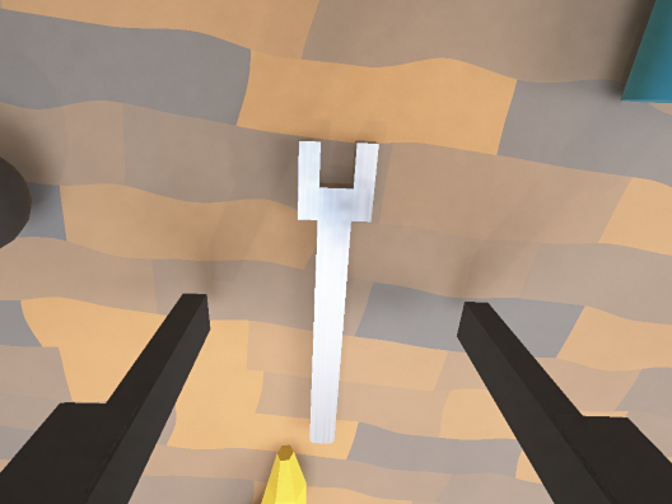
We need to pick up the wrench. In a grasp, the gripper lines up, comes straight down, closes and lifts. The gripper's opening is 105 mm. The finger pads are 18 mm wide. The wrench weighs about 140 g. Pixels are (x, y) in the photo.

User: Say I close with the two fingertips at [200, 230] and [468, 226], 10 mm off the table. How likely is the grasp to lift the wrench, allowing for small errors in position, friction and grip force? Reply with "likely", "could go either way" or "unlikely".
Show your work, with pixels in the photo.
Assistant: Way in: clear.
Between the pads: nothing. They close 2 mm short of it.
Answer: unlikely
